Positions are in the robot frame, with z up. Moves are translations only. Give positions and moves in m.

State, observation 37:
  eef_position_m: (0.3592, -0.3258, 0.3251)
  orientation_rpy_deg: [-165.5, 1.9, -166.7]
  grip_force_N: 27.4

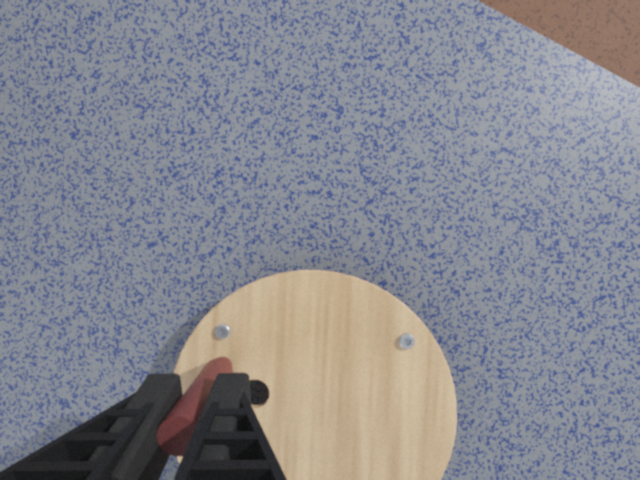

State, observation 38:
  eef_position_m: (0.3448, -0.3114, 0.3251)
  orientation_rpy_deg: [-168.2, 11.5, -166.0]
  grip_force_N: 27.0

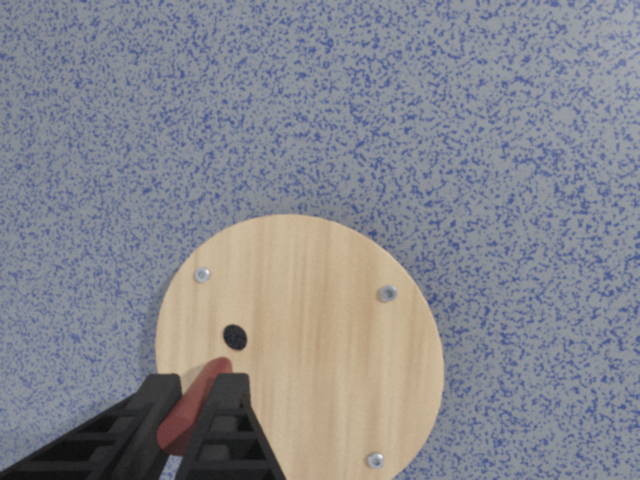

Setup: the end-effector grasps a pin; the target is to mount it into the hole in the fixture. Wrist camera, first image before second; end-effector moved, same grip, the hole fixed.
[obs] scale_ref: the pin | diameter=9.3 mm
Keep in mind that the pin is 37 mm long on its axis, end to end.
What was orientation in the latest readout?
[-168.2, 11.5, -166.0]

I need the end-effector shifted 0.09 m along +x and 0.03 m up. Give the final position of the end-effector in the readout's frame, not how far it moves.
(0.4348, -0.3114, 0.3551)

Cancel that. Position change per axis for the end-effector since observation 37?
(-0.0144, 0.0144, 0.0000)
